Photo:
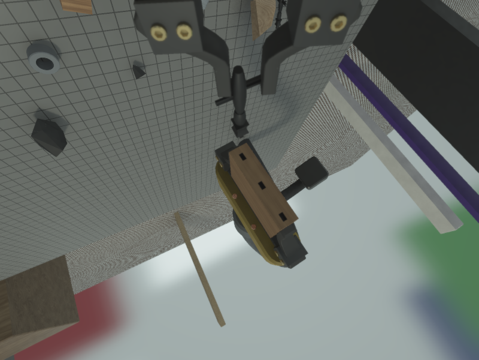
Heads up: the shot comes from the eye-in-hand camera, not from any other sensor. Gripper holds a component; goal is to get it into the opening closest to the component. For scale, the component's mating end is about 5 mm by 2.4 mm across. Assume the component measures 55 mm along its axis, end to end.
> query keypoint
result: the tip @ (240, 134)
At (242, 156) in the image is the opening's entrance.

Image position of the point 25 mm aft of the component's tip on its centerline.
(239, 112)
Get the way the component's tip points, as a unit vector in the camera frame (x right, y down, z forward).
[0.02, 0.30, 0.95]
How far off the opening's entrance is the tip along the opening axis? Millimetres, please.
26 mm
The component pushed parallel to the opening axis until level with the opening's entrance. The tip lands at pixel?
(240, 152)
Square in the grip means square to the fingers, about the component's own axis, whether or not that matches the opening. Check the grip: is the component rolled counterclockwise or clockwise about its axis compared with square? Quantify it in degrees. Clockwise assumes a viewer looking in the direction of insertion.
Unclear from this view: probably between 0° and 38° counterclockwise. I'd look again from closer, or from another side.
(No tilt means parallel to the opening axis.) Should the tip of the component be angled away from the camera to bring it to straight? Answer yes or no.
no
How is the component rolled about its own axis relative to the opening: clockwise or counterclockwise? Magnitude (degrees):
Unclear from this view: somewhere between 30° clockwise and 8° counterclockwise. A closer look or another angle would help.
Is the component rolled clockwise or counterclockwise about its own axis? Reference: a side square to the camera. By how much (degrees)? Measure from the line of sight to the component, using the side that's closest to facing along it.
Unclear from this view: probably between 16° counterclockwise and 54° counterclockwise. A closer look or another angle would help.
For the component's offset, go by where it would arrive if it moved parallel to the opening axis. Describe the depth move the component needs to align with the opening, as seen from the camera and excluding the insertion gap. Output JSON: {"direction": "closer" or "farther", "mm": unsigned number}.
{"direction": "closer", "mm": 3}
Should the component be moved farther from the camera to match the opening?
No
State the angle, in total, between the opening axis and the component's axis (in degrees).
2
